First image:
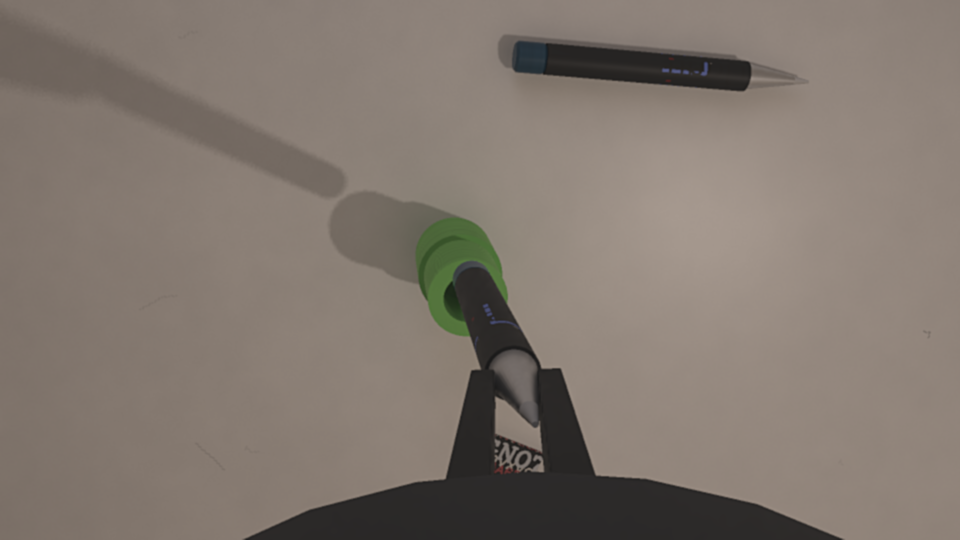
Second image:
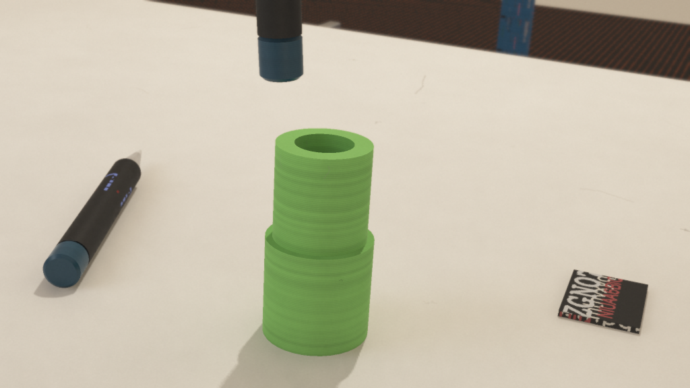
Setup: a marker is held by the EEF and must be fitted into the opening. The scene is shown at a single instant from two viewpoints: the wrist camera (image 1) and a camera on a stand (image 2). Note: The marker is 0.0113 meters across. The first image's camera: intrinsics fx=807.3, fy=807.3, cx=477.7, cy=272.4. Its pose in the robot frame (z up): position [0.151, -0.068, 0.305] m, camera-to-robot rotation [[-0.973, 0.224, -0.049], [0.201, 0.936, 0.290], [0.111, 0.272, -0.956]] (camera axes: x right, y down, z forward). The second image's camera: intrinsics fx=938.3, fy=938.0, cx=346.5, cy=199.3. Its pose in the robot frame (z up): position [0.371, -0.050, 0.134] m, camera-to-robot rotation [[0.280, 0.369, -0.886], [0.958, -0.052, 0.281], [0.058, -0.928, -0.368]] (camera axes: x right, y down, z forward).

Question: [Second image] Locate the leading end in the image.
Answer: [281, 77]

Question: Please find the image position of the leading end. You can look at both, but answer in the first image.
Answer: [471, 278]

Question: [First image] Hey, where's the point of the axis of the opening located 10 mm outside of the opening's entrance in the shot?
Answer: [471, 308]

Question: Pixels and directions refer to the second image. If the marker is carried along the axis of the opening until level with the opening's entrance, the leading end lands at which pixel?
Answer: [279, 142]

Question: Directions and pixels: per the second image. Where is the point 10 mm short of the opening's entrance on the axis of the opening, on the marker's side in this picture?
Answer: [326, 106]

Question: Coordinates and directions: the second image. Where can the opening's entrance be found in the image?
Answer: [324, 143]

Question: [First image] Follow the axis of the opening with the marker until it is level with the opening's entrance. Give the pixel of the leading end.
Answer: [465, 263]

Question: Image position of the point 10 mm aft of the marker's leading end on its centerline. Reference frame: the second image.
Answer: [280, 38]

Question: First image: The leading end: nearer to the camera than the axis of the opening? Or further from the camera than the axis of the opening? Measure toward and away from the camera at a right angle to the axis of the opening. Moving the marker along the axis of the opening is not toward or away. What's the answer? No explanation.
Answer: nearer

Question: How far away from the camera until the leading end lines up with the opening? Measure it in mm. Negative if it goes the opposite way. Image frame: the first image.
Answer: +11.6

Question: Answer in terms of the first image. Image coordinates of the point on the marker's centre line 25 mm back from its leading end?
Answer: [479, 297]

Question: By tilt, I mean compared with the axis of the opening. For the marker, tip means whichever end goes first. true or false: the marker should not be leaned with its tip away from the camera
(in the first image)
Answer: true

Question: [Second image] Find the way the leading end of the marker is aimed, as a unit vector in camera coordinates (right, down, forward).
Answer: [0.01, 0.92, 0.38]

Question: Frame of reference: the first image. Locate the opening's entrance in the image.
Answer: [468, 298]
